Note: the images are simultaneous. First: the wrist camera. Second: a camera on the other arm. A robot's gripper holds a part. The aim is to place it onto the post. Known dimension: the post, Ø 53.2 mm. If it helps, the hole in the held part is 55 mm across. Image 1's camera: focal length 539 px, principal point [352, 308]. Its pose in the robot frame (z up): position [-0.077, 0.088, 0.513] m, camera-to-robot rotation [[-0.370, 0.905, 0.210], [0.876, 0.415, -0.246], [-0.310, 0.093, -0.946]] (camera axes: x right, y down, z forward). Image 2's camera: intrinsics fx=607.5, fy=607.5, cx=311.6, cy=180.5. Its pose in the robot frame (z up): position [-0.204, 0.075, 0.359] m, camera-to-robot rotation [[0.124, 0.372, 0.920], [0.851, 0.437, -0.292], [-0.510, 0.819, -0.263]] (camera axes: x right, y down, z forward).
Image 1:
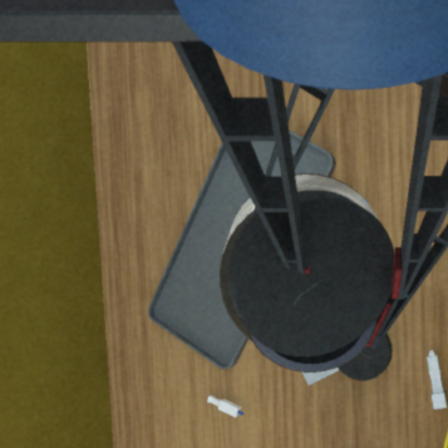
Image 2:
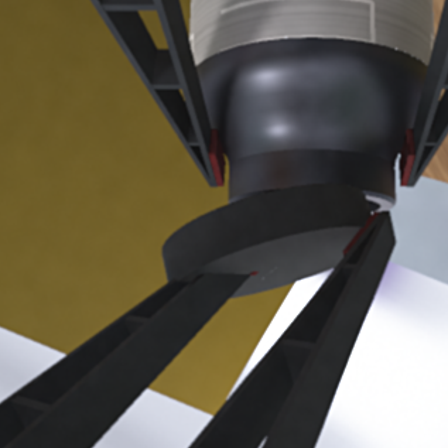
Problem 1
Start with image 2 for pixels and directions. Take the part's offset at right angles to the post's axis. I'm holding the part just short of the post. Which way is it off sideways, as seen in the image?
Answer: Left.
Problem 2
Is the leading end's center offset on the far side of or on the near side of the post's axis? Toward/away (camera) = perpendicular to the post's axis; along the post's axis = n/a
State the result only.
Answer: near side
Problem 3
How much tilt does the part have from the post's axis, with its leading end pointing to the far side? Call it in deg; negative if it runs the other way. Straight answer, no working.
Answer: +8
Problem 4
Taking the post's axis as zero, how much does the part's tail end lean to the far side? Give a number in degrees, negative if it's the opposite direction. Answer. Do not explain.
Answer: -8
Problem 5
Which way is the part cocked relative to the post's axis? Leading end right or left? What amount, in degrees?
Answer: 16° left
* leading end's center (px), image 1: [308, 269]
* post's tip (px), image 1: [312, 317]
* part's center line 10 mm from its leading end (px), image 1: [318, 280]
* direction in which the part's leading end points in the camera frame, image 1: [-0.40, -0.43, 0.81]
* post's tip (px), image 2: [312, 207]
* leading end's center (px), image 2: [266, 227]
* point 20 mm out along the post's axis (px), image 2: [312, 271]
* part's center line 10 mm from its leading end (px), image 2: [275, 260]
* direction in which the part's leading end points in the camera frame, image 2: [-0.28, -0.90, 0.33]
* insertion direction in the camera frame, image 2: [0.00, -0.98, 0.21]
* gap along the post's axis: 9.2 mm
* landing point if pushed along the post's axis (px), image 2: [266, 195]
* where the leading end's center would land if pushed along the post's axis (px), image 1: [307, 260]
